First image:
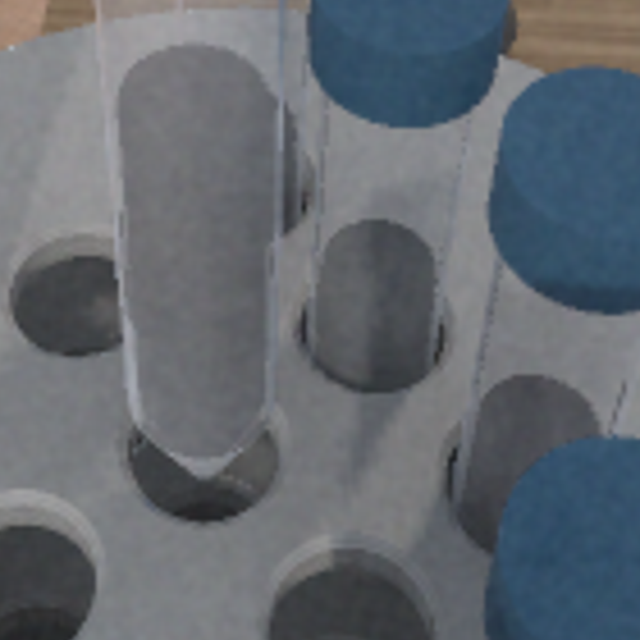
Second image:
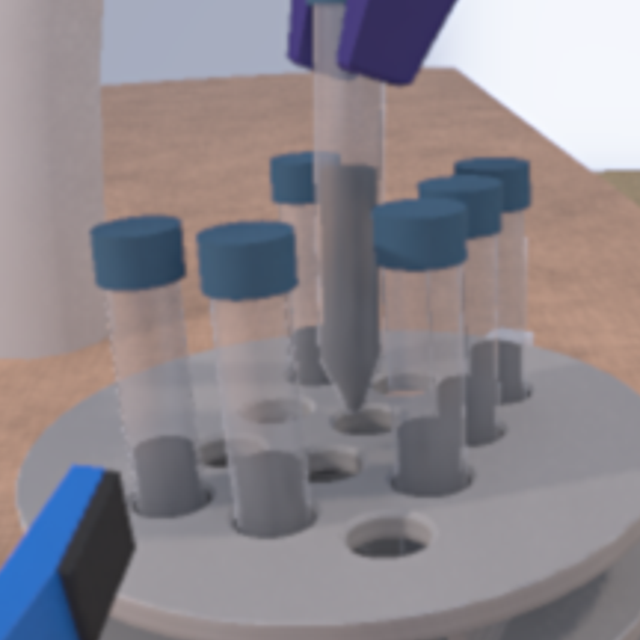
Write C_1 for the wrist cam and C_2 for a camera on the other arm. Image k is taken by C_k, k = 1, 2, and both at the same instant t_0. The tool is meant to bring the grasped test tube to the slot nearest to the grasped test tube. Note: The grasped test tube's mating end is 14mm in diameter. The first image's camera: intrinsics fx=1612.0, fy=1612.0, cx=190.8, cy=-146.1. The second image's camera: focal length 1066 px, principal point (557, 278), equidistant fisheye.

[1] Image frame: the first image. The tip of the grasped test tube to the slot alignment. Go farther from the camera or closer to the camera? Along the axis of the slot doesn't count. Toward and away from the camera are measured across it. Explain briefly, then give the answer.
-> The first image: leading end at (204, 461), slot at (204, 442)
The second image: leading end at (354, 412), slot at (368, 419)
Let g be the gap along the axis, d the offset away from the first image's camera, and s the offset to the right in the first image
s ≈ 0.0 mm
In the first image it looks -1.7 mm out along the axis: 0.47 g + 0.88 d = -1.7
In the second image it looks 1.7 mm out along the axis: 0.92 g + 0.2 d - 0.35 s = 1.7
Solving: g = 2.6 mm, d = -3.3 mm
So: farther
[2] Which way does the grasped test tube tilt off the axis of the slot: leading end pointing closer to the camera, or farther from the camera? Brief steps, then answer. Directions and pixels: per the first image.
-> If it were straight, the grasped test tube would be seen about 27° from end-on
It's seen about 30° from end-on
Its rear end leans 30 - 27 = 3° farther from the camera, so its leading end points closer to the camera
So: closer
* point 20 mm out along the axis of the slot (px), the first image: (202, 334)
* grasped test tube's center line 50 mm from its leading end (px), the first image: (193, 122)
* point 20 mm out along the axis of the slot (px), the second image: (362, 332)
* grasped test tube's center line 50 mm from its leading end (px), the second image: (348, 181)
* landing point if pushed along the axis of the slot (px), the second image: (355, 422)
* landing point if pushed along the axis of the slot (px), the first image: (204, 474)
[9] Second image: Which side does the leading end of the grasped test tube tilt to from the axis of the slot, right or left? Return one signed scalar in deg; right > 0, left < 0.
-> -2
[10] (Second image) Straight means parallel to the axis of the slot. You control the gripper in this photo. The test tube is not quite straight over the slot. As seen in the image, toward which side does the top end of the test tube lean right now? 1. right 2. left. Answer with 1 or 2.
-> 1
